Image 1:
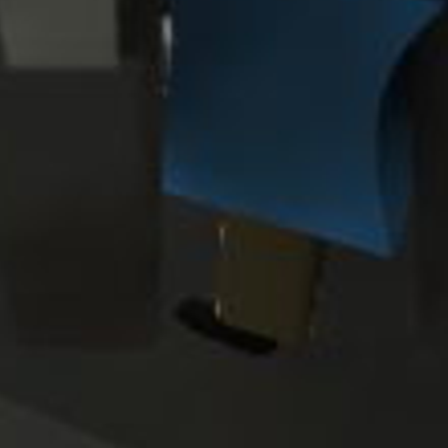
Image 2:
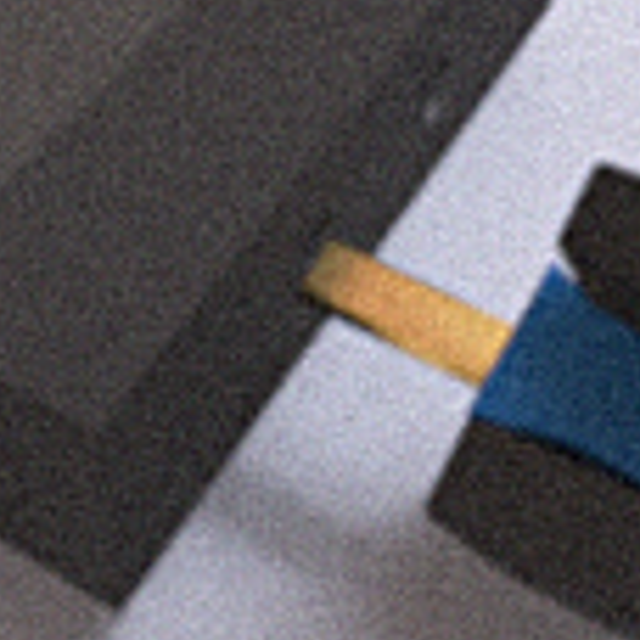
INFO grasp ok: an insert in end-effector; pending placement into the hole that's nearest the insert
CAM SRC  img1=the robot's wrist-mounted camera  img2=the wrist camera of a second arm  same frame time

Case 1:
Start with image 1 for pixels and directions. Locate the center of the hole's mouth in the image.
(228, 325)
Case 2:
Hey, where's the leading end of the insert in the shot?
(264, 322)
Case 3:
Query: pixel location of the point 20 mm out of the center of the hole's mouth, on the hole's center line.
(241, 138)
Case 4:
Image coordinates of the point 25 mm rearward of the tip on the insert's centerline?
(290, 72)
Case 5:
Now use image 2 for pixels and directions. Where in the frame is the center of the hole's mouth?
(313, 240)
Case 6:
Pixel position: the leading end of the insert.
(316, 269)
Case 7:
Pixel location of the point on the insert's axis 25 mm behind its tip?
(584, 400)
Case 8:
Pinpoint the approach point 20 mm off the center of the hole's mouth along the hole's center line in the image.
(520, 340)
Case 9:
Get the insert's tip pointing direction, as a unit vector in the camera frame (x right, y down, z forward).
[-0.85, -0.39, 0.34]
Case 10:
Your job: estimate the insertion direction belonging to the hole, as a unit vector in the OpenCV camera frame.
[-0.85, -0.39, 0.34]
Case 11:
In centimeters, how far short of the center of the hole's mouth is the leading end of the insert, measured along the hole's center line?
0.2 cm
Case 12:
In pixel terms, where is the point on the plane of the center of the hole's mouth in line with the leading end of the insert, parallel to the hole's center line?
(299, 260)
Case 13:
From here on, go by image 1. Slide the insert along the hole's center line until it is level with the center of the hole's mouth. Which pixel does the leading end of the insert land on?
(263, 336)
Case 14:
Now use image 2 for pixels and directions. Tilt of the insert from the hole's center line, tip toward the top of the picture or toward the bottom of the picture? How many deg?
0°
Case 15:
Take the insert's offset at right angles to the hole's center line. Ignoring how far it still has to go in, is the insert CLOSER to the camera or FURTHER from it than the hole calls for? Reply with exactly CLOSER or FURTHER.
CLOSER
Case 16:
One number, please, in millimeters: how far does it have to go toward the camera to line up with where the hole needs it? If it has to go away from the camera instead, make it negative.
-1 mm
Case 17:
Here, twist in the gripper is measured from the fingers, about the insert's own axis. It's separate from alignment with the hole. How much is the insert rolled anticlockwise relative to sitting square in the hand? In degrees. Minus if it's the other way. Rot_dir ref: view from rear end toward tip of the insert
-19
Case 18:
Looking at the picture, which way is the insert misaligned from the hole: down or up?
Down
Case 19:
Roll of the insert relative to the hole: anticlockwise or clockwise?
Anticlockwise
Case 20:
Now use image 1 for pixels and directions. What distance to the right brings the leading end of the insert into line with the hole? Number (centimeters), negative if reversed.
-0.2
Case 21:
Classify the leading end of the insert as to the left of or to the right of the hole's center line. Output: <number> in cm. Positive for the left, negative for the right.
-0.2
